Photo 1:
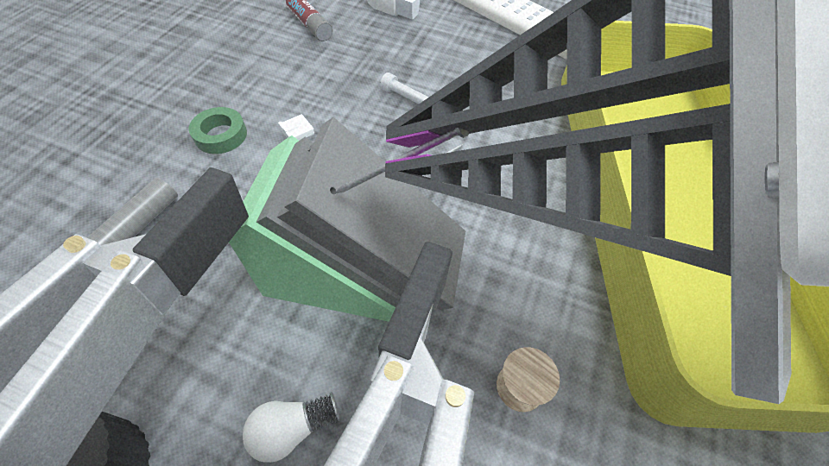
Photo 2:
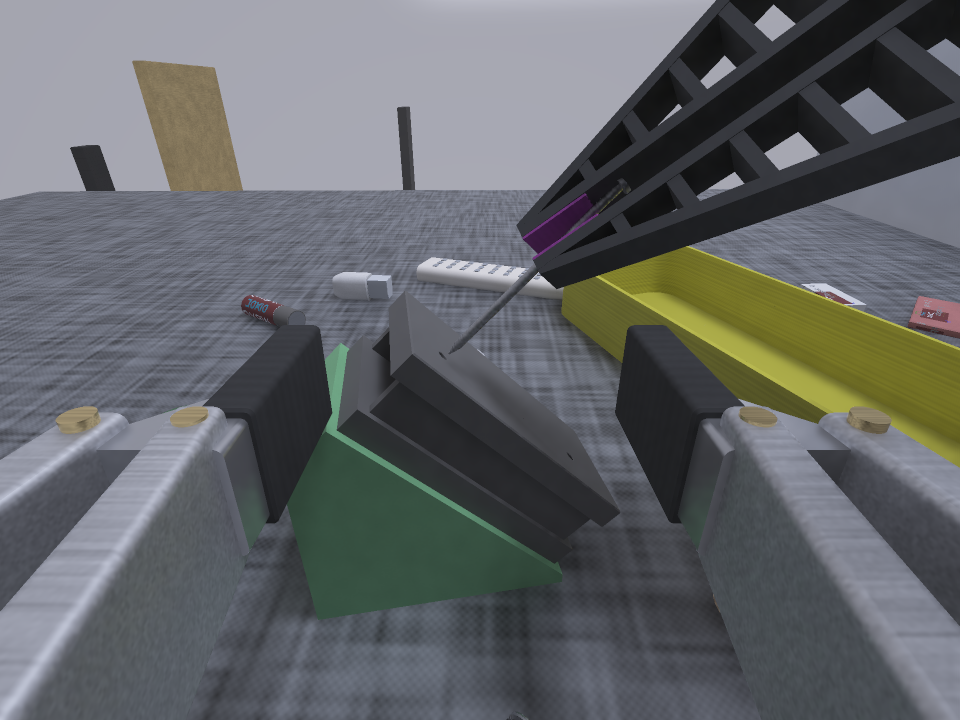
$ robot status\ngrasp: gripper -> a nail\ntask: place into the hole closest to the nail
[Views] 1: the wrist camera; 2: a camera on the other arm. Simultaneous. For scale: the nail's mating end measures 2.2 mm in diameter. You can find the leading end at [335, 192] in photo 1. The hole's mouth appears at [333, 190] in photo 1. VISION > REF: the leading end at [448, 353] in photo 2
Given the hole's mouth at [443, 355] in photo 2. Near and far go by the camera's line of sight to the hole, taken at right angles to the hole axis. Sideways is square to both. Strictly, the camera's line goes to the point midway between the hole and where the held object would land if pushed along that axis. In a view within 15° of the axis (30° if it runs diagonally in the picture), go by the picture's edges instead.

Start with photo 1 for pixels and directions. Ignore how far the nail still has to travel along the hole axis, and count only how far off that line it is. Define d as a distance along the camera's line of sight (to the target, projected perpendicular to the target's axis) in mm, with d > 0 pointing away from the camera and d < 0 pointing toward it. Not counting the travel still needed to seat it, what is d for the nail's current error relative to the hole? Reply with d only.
-1.3

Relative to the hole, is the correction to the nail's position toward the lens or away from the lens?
Away from the lens
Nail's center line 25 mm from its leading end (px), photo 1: [383, 168]
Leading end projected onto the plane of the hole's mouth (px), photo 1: [332, 194]
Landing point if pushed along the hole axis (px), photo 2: [443, 358]
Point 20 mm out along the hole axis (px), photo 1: [370, 171]
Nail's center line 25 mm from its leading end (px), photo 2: [521, 282]
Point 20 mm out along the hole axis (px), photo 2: [499, 300]
